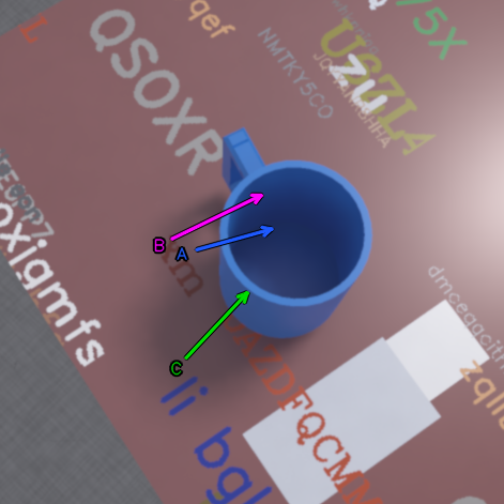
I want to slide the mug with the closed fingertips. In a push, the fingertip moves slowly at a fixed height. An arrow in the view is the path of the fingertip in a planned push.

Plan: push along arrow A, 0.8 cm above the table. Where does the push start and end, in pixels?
From (196, 249) to (271, 229)

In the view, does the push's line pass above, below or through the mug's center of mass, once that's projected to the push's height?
Above it

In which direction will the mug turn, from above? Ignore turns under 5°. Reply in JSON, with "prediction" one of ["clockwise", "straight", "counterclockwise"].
{"prediction": "clockwise"}
